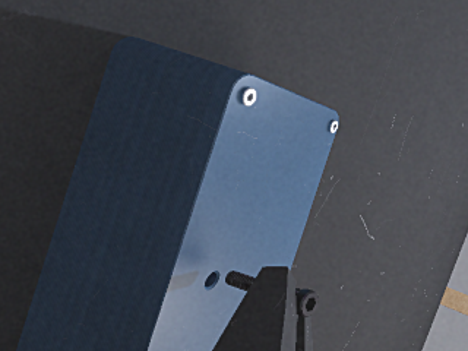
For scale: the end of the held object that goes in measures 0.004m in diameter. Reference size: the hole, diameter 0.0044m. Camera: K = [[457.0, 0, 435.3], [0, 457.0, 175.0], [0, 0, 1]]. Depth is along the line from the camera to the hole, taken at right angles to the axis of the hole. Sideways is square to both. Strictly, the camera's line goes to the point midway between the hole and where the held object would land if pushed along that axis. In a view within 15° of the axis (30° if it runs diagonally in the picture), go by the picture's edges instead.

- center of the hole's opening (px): x=212, y=280
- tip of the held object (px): x=231, y=277
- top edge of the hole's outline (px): x=216, y=273
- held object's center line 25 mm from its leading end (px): x=300, y=301
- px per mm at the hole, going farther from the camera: 2.0
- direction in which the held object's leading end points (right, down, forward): [-0.87, -0.12, 0.47]
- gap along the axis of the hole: 6.4 mm
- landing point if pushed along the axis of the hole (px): x=211, y=268
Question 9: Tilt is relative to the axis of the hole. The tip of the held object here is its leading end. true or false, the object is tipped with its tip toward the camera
false
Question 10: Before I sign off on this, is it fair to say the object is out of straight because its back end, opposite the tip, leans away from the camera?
No
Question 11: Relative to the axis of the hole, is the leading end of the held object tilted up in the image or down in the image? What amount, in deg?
down, 3.4 degrees
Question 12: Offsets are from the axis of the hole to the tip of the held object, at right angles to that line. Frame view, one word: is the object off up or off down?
up
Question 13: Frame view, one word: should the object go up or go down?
down
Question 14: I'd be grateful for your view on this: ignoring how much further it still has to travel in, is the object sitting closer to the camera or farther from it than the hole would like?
closer
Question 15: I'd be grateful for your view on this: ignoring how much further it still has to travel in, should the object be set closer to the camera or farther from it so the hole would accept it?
farther
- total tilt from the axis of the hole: 18.7 degrees
